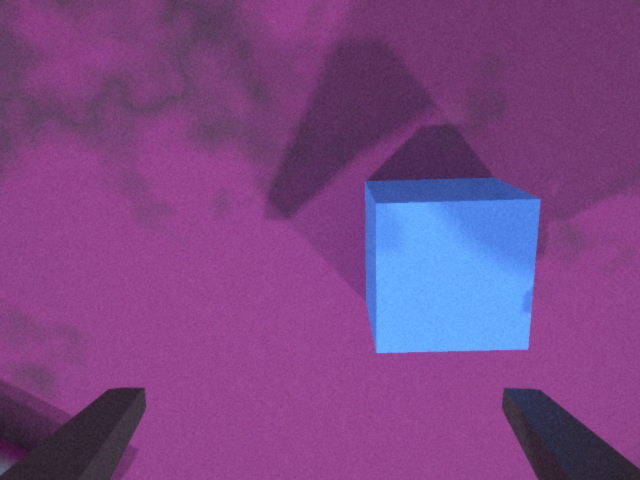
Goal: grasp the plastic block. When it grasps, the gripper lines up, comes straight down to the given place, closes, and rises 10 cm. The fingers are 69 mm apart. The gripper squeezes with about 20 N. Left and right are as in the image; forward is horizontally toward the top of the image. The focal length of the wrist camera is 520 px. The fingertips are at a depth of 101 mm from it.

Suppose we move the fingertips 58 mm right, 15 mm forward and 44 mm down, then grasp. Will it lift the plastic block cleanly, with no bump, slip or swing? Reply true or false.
false
